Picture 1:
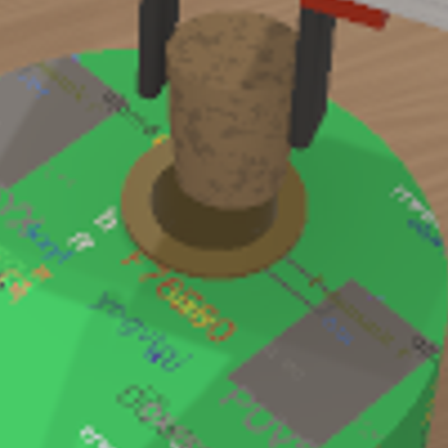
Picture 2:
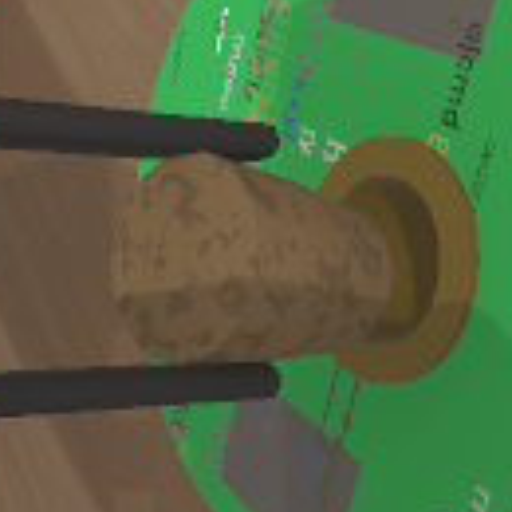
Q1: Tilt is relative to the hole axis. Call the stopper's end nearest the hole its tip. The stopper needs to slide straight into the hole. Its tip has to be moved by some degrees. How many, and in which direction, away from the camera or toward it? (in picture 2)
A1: 12 degrees, toward the camera.
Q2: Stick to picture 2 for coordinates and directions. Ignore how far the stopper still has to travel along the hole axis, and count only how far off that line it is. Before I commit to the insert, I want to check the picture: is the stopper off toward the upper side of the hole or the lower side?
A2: It's off toward the lower side in the picture.
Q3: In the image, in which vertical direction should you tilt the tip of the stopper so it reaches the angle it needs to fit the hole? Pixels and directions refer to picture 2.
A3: Up
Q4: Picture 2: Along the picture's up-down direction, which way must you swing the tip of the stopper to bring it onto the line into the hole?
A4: Upward
